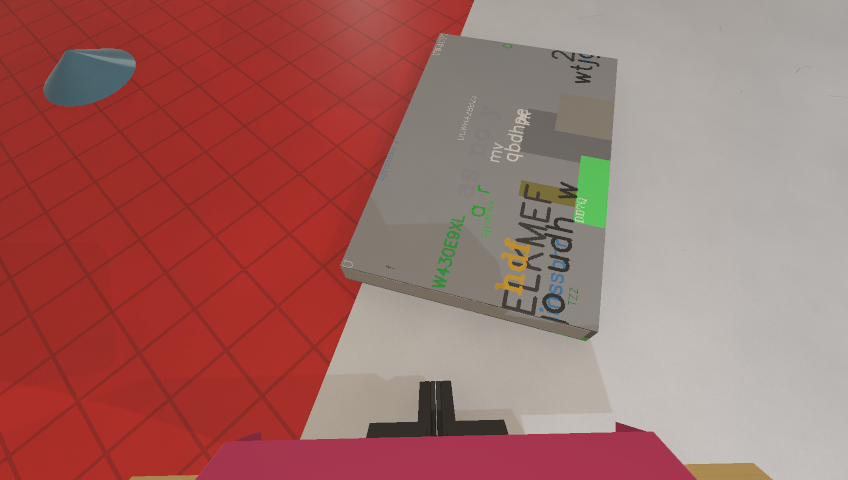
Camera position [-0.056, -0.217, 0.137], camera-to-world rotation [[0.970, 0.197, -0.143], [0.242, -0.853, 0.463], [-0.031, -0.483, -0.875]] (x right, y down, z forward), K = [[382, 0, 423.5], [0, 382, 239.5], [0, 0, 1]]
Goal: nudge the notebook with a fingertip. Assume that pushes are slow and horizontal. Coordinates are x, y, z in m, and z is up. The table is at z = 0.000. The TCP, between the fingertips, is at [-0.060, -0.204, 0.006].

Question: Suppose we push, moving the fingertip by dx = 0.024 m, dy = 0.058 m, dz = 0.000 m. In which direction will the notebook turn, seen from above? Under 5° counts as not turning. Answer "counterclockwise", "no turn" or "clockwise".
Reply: counterclockwise
